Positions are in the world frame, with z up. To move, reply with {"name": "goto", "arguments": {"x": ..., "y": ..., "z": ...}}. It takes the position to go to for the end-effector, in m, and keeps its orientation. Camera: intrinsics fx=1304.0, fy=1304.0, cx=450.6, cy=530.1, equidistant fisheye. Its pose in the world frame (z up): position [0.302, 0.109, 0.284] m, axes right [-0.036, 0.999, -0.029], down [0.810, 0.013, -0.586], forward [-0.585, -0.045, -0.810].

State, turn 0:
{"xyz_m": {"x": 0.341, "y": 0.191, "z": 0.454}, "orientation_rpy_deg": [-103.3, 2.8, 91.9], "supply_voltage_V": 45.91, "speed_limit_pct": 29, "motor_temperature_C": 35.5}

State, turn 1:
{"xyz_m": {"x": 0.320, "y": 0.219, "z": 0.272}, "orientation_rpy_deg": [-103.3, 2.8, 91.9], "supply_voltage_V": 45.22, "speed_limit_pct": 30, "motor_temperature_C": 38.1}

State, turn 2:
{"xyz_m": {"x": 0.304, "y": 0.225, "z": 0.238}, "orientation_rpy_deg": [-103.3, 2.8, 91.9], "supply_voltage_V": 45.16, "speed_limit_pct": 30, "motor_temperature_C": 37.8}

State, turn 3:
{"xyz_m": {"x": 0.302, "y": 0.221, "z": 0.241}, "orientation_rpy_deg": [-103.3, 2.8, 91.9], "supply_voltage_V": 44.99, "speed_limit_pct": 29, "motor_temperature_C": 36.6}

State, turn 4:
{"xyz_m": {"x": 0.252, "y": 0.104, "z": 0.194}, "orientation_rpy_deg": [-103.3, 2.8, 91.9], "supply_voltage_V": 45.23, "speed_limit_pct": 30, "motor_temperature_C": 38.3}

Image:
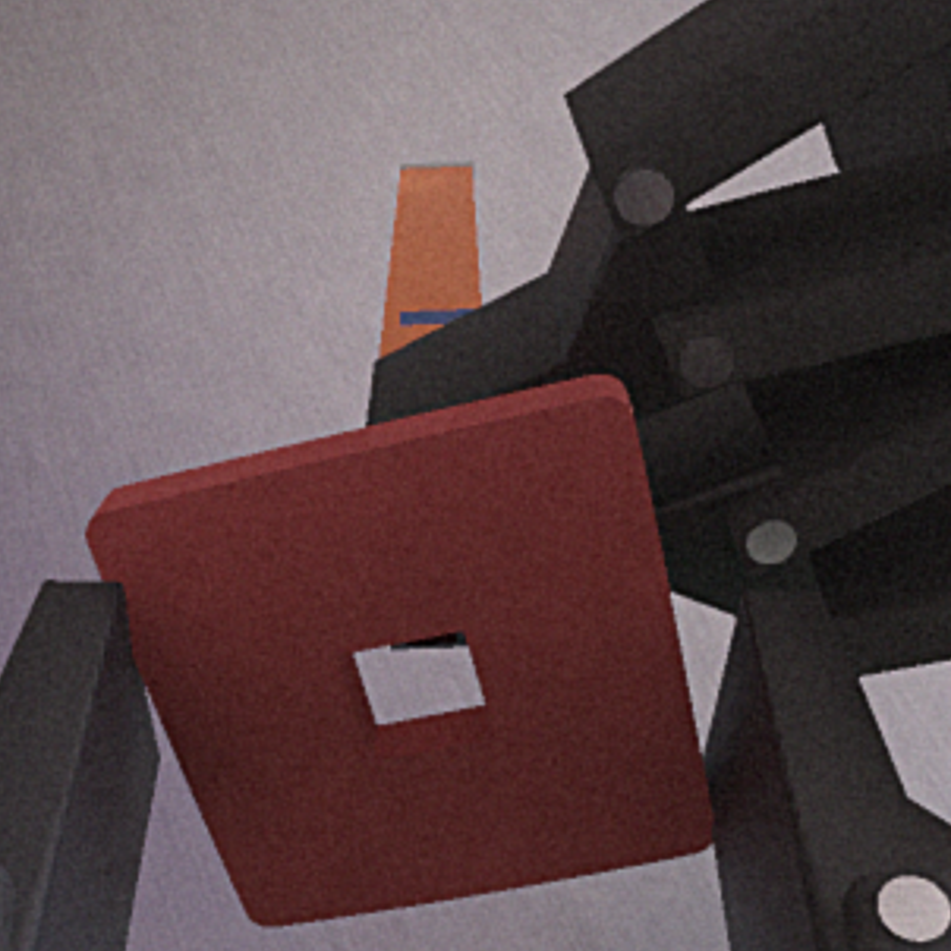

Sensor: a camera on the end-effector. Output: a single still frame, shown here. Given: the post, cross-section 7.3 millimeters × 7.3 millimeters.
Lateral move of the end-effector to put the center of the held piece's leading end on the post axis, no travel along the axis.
{"name": "goto", "arguments": {"x": 0.252, "y": 0.105, "z": 0.194}}
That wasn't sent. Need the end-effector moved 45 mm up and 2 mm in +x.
{"name": "goto", "arguments": {"x": 0.254, "y": 0.104, "z": 0.239}}
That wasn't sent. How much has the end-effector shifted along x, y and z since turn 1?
{"x": -0.068, "y": -0.115, "z": -0.078}
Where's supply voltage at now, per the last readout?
45.23 V
